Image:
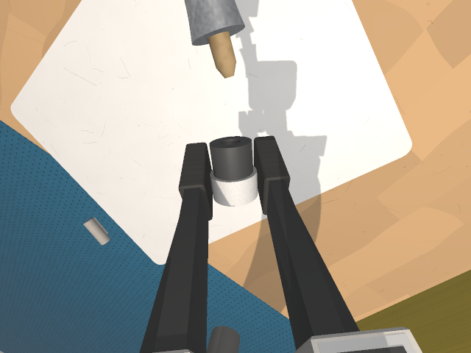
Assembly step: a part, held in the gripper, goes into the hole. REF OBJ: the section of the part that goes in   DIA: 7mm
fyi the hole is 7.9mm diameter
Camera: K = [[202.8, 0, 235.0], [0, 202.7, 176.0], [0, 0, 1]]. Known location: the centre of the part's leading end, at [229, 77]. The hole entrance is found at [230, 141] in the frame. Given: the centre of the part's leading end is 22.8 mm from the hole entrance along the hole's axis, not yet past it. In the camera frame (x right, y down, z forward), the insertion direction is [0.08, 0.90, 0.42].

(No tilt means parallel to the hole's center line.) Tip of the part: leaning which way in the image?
Right
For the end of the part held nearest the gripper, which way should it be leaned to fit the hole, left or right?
right
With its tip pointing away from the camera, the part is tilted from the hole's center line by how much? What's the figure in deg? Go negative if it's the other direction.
0
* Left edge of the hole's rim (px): [220, 142]
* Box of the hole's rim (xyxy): [220, 138, 240, 144]
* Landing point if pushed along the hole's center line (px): [235, 143]
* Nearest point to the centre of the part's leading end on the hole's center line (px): [224, 77]
